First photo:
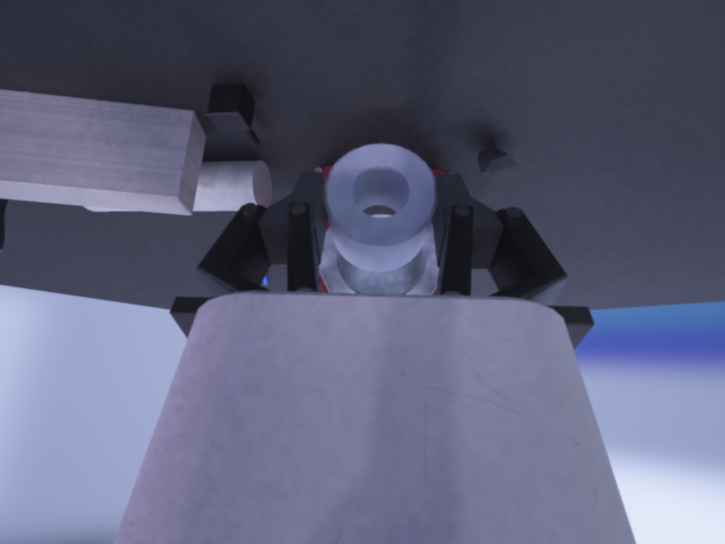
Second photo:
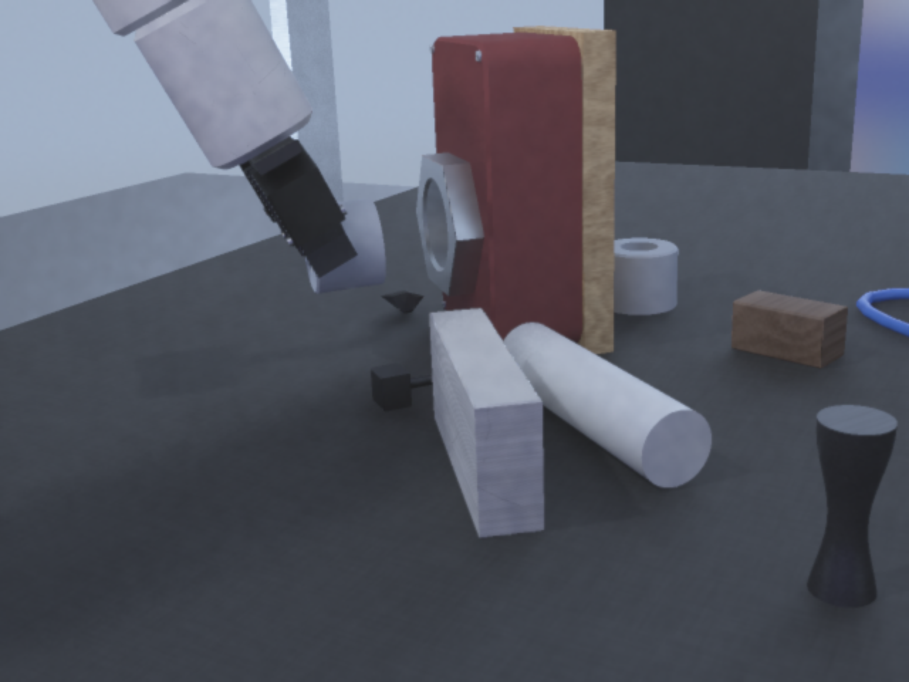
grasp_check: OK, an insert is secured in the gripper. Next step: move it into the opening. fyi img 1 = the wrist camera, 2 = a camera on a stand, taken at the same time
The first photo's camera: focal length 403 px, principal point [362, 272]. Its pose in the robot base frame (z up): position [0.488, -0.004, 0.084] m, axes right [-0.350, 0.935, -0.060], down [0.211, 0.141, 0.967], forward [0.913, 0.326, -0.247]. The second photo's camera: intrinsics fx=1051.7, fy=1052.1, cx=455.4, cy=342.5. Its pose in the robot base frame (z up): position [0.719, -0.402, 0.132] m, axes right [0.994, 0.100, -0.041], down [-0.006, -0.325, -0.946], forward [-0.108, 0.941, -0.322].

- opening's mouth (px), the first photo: [381, 256]
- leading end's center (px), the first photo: [378, 226]
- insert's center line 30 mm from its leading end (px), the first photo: [380, 191]
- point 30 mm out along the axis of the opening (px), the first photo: [382, 235]
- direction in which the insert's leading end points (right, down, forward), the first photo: [0.02, 0.29, 0.96]
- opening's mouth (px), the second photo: [434, 224]
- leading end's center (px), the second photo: [375, 241]
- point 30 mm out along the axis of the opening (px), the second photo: [370, 231]
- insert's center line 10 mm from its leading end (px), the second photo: [353, 244]
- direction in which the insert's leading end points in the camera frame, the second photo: [0.96, -0.16, 0.23]
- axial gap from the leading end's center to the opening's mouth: 28.3 mm
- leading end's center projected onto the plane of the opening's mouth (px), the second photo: [436, 234]
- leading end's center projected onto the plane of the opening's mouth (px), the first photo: [378, 247]

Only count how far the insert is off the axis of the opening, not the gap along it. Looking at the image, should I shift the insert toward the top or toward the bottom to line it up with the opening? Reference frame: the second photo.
Shift it toward the top of the image.

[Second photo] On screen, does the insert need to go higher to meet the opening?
Yes

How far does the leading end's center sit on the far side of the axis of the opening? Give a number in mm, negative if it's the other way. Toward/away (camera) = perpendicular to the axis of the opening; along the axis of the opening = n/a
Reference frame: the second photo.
-0.6

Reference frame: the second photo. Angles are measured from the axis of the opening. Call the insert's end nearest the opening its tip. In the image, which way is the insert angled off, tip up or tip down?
Tip up

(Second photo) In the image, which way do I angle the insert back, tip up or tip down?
Tip down

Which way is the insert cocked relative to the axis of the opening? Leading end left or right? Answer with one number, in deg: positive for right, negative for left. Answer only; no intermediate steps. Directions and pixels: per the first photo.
-1

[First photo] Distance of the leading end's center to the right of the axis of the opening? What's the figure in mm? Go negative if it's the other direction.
-1.5
